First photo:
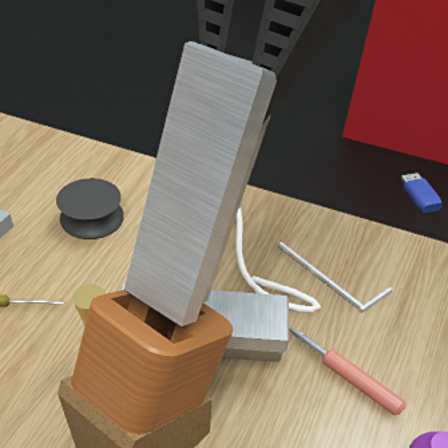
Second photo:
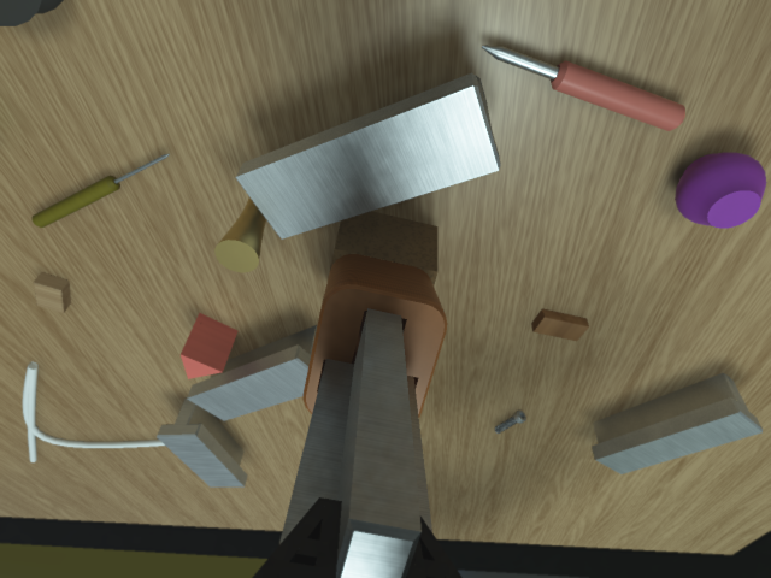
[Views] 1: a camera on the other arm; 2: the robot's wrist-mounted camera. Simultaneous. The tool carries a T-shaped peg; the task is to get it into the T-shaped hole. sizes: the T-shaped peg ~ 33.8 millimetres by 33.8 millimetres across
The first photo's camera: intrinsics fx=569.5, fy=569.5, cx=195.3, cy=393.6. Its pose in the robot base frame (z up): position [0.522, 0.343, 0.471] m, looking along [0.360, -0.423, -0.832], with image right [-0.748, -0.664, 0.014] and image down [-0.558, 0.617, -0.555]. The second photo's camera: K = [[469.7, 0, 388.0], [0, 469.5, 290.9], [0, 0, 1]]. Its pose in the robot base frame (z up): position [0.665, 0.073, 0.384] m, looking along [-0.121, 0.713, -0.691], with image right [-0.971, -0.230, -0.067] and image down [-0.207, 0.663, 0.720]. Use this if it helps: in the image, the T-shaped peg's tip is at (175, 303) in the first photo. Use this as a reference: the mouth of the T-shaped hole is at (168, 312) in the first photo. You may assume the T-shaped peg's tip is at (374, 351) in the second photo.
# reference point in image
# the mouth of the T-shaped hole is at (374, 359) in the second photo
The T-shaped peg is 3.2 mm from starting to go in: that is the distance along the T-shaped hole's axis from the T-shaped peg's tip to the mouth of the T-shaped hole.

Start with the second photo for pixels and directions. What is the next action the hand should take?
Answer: Swing the T-shaped peg's back end 2° right, pivoting on its tip. Move the T-shaped peg 4.8 mm away from the camera. Then push it straight in.
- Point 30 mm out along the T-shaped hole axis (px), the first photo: (189, 251)
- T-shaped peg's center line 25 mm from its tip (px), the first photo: (190, 251)
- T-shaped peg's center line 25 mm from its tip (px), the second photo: (372, 386)
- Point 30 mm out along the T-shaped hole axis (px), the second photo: (376, 402)
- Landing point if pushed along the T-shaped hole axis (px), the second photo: (374, 347)
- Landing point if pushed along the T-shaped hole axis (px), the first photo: (173, 309)

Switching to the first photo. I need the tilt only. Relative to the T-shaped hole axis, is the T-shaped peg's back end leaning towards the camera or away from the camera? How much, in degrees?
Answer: Away, 1°

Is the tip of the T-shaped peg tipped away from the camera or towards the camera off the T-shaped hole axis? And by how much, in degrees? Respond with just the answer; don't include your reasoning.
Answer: Towards, 1°

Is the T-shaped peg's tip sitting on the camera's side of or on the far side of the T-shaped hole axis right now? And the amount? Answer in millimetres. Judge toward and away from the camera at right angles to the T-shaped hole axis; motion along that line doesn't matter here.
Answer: Far side, 4.6 mm

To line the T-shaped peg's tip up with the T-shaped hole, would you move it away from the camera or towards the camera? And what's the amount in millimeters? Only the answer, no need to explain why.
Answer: Towards, 4.6 mm
